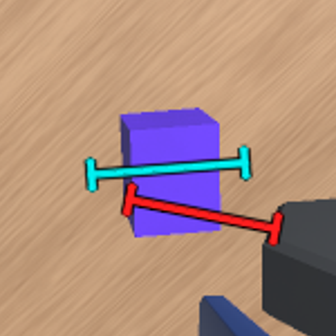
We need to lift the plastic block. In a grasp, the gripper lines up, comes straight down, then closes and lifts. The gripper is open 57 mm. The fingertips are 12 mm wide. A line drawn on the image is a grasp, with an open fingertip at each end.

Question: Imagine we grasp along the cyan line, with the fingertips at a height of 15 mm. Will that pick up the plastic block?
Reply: Yes
